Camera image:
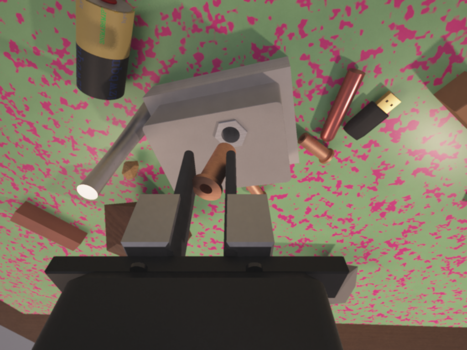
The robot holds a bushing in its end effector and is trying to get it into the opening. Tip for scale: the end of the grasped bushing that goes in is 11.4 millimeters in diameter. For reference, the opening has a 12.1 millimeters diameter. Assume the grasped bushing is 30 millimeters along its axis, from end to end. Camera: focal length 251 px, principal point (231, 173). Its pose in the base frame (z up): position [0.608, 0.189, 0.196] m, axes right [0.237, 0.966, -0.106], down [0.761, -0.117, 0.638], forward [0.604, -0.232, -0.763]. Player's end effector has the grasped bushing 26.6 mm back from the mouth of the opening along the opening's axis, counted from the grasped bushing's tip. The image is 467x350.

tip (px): (226, 151)
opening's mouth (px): (230, 134)
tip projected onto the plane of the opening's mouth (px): (231, 127)
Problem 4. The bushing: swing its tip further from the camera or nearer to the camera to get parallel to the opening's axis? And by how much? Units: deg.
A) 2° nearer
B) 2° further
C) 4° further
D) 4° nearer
C
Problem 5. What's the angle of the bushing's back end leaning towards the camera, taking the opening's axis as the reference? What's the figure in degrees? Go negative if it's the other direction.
-4
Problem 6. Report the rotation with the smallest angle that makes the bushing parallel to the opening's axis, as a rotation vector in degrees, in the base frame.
[-11, 0, 0]
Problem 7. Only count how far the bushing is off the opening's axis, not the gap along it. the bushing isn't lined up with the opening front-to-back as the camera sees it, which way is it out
forward, toward the camera
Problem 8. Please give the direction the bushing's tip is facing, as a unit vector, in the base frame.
[0.01, 0.20, -0.98]
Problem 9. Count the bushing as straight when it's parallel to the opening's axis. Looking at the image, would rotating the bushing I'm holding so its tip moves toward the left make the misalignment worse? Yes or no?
No
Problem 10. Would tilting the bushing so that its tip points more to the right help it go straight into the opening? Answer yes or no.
no
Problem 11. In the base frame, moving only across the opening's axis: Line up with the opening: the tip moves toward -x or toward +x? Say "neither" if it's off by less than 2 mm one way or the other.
+x
